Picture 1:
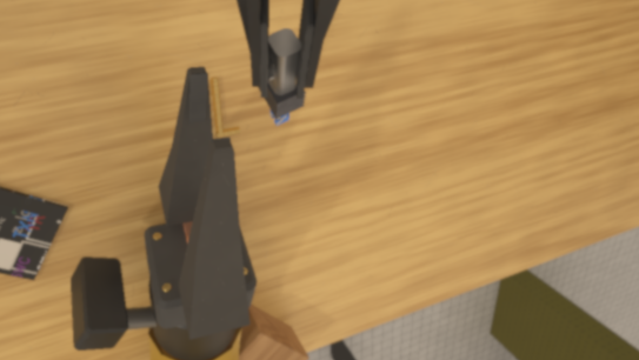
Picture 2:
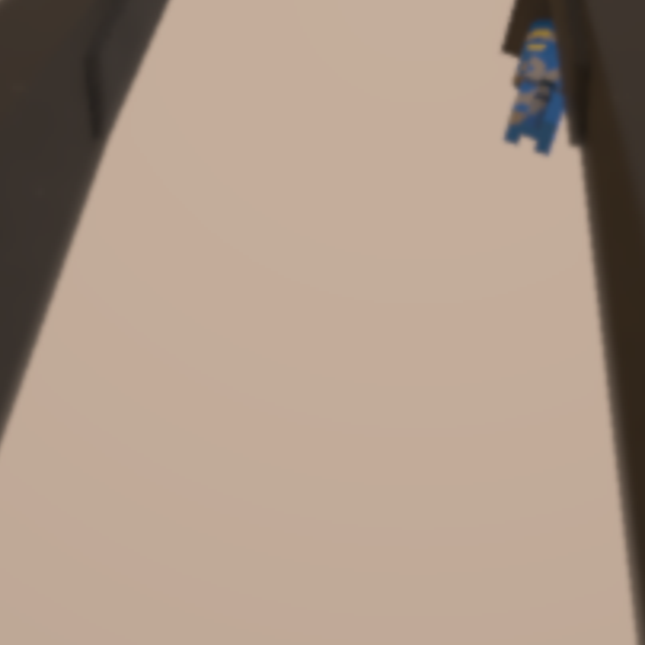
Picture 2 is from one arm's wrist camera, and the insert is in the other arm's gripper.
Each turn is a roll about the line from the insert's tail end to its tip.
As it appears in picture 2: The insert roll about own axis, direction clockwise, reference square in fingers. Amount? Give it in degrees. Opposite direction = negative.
29
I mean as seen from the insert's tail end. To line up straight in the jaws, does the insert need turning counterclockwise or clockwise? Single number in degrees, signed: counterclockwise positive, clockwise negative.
-29
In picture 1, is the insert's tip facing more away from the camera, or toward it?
Away
